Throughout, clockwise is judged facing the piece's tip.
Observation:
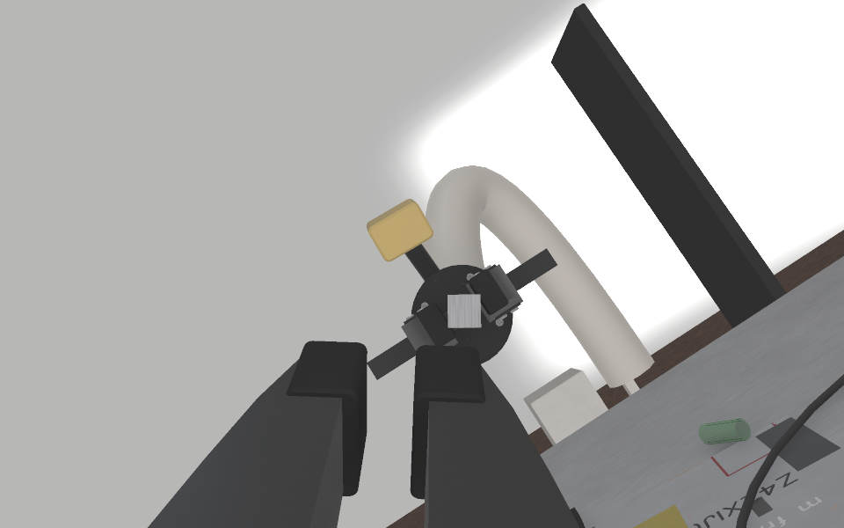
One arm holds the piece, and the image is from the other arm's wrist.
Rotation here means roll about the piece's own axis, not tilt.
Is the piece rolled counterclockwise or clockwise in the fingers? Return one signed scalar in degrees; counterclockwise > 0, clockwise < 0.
-32

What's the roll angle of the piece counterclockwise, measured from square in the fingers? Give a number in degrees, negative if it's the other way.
-32
